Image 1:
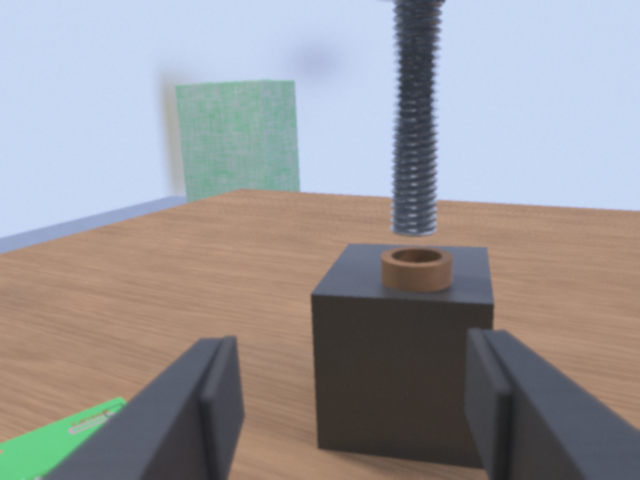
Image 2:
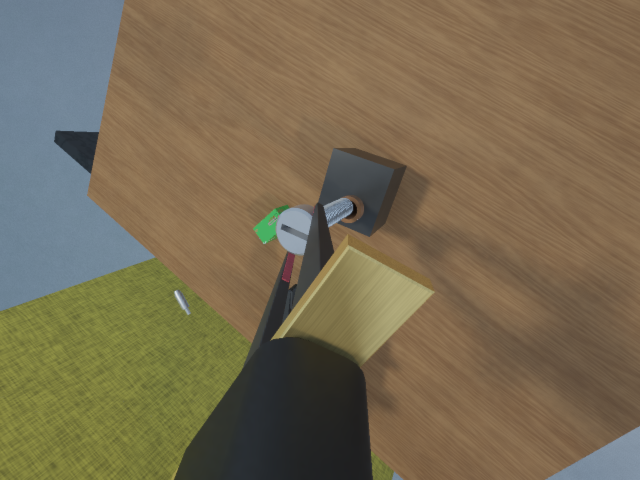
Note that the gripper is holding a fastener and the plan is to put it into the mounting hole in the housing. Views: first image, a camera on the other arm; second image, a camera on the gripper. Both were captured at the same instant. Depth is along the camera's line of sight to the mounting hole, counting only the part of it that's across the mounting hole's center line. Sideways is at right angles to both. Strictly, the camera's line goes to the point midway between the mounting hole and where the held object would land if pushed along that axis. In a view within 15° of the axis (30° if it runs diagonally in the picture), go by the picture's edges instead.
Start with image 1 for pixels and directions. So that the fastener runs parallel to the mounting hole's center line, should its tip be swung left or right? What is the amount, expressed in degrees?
1° right
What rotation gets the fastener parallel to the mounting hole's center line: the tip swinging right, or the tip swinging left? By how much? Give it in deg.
1° right
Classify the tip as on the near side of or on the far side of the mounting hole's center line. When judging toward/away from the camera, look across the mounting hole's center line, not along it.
Far side
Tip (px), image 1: (413, 231)
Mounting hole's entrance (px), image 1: (416, 255)
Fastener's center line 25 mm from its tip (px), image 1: (414, 157)
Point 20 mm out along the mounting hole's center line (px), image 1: (416, 197)
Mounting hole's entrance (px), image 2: (347, 209)
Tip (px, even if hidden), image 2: (344, 206)
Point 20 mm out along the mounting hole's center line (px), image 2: (339, 213)
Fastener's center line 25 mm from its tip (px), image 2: (333, 212)
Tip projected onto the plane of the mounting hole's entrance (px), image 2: (347, 205)
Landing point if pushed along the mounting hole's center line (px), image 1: (413, 252)
